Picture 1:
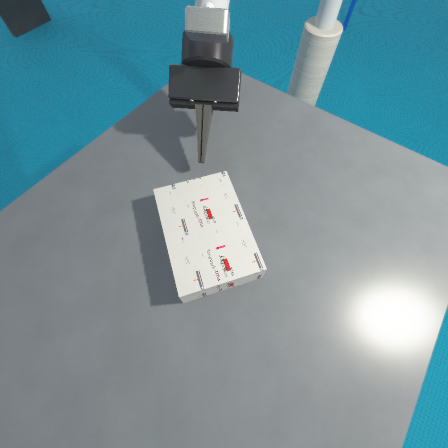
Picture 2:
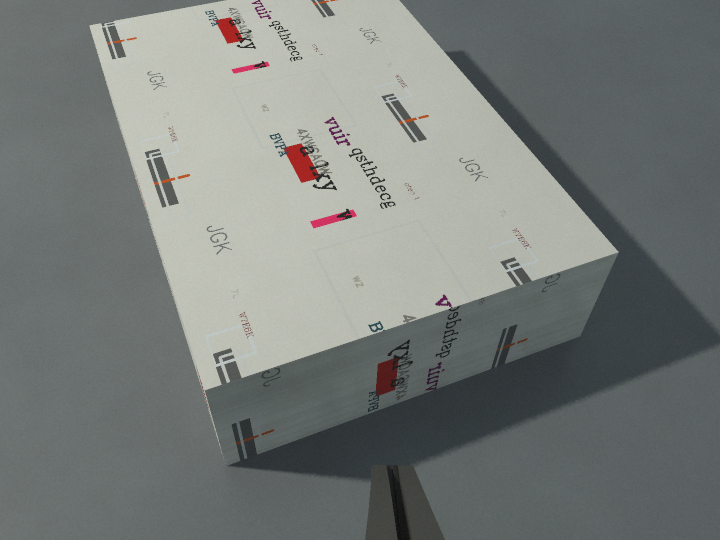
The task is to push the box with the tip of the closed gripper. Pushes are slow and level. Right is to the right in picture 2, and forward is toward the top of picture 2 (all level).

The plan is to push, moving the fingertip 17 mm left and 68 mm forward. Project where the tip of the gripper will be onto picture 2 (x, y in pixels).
(321, 249)

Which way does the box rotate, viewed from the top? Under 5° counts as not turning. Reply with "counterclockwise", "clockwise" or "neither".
neither

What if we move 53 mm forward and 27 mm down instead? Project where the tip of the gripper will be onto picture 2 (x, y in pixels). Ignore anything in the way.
(380, 351)

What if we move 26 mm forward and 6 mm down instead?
(386, 396)

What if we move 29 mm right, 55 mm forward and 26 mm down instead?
(481, 348)
